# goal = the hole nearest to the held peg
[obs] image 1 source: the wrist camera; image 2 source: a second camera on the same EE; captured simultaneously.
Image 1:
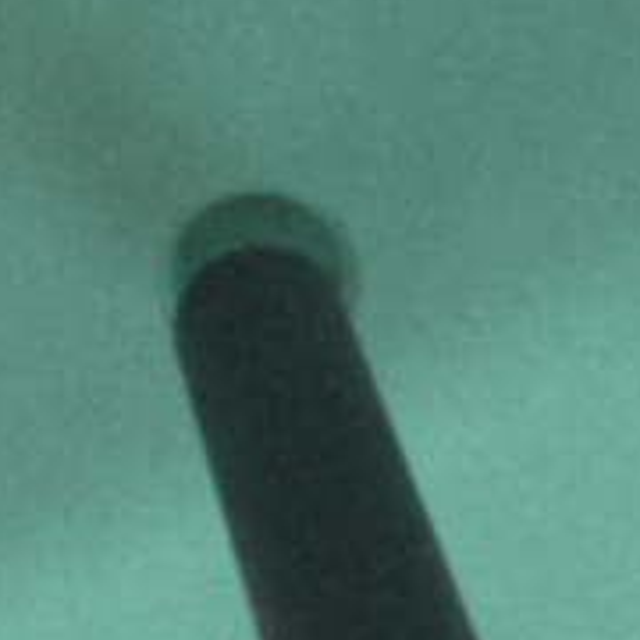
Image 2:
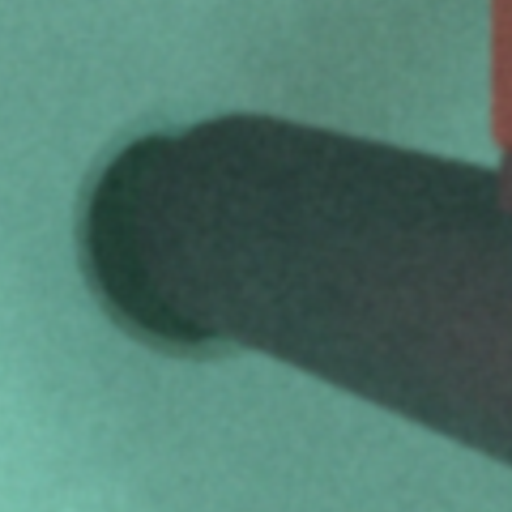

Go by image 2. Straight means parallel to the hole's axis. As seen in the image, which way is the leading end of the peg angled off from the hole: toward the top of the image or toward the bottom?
top
